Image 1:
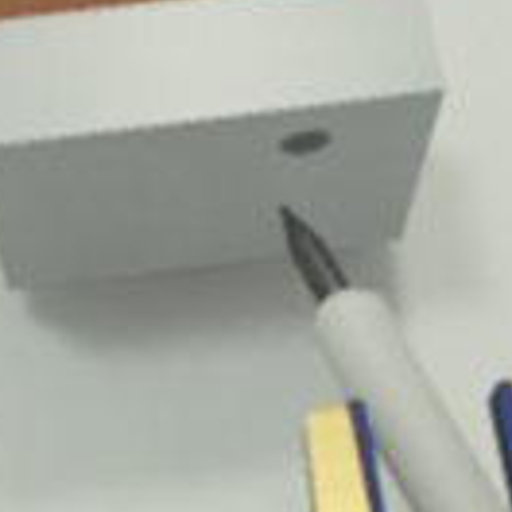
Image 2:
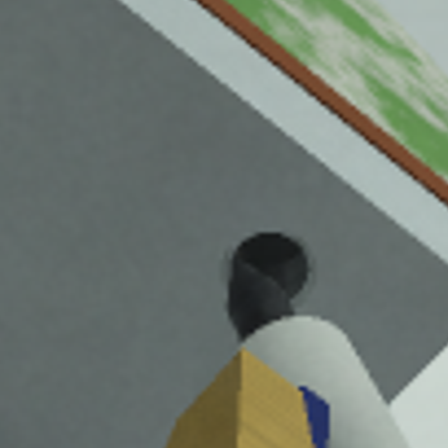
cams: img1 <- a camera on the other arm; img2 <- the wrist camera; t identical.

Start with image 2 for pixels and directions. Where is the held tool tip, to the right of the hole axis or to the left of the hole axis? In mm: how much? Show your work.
Leading end at (235, 261), hole at (269, 272)
Gap along the axis ≈ 8.0 mm
Pushed straight in, it lands at (241, 222)
Its miss has a component of 33.9 px to the left
Scale that way ≈ 12.68 px/mm
Offset = 33.9 / 12.68 = 2.7 mm
Answer: left, 2.7 mm
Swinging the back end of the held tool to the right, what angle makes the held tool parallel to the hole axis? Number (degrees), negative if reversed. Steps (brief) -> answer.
Leading end at (235, 261)
10 mm back along its center line: (269, 330)
If it were straight, that would be at (226, 317)
The difference has a component of 44.7 px to the right
At about 14.84 px/mm, that's 44.7 / 14.84 = 3.0 mm
Its back end leans asin(3.0 / 10) = 17° that way, so its leading end points to the left
Answer: -17
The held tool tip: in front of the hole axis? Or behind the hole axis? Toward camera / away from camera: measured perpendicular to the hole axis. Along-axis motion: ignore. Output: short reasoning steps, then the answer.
Image 2: leading end at (235, 261), hole at (269, 272)
Image 1: leading end at (282, 206), hole at (306, 146)
Let g be the gap along the axis, d the offset away from image 2's camera, and s the offset to the right in image 2
s ≈ -2.7 mm
In image 2 it looks -0.5 mm out along the axis: 0.38 g + 0.92 d + 0.03 s = -0.5
In image 1 it looks 6.1 mm out along the axis: 0.89 g + 0.41 d - 0.18 s = 6.1
Solving: g = 8.0 mm, d = -3.8 mm
Answer: in front
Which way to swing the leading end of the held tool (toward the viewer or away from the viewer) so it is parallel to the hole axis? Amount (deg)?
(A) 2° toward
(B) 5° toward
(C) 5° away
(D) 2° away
C
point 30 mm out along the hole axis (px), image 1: (352, 388)
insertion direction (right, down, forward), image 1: [-0.15, -0.92, 0.37]
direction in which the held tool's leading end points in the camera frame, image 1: [-0.43, -0.80, 0.42]
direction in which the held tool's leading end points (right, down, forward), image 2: [-0.29, -0.48, 0.83]
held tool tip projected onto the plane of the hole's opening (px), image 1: (270, 143)
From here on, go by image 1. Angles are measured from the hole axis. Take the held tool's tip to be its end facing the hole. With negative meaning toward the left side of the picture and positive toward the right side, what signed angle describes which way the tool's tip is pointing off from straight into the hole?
-18°
